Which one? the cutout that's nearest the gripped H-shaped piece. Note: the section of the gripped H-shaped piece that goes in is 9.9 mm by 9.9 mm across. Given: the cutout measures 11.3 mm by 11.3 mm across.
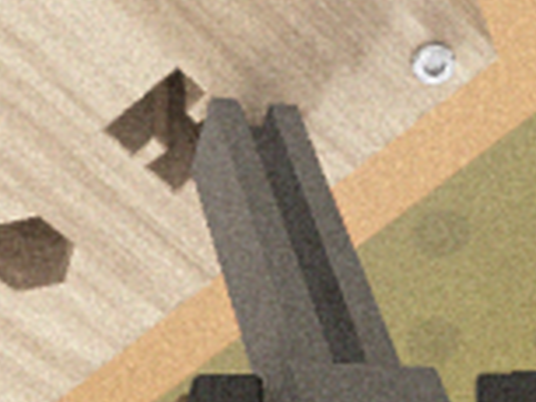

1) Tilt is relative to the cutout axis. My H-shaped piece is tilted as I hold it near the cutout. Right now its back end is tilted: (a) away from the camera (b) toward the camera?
a
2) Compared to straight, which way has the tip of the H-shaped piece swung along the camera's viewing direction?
Toward the camera
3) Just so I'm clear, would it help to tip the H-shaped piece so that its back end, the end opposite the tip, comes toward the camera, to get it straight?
Yes
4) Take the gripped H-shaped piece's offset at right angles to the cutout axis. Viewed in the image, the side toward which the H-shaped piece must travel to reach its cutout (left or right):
Left
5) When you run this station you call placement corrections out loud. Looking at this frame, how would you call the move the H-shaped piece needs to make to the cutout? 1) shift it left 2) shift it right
1
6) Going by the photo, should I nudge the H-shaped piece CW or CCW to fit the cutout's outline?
Nudge it 34° CW.
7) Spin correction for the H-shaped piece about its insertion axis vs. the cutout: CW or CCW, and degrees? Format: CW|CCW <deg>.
CW 34
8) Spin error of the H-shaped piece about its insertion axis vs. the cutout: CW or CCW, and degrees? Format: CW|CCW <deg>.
CCW 34
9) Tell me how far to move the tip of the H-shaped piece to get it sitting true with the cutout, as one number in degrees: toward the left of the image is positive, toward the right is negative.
-8°
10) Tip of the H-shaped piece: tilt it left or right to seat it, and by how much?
Right by 8°
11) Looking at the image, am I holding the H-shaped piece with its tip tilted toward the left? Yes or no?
Yes
